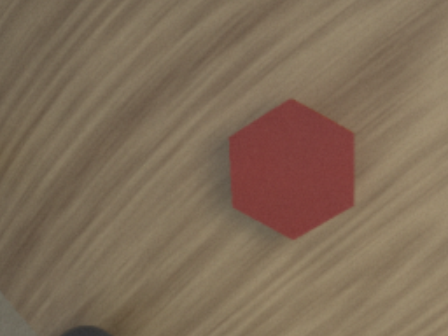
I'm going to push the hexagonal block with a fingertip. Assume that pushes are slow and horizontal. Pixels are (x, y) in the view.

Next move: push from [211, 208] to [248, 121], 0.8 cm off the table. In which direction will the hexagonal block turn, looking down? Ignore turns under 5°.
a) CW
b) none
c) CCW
a
